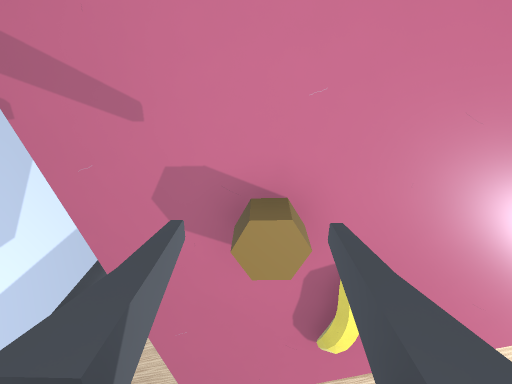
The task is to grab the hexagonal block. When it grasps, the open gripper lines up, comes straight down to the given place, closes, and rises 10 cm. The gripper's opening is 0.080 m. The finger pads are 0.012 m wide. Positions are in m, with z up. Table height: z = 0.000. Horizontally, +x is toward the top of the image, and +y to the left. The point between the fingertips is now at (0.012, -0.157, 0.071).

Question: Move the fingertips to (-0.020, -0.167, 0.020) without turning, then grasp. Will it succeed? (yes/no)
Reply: yes

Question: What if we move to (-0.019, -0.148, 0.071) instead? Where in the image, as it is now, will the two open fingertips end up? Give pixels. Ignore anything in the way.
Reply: (173, 274) and (307, 277)

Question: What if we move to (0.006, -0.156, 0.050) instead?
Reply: (191, 220) and (317, 222)
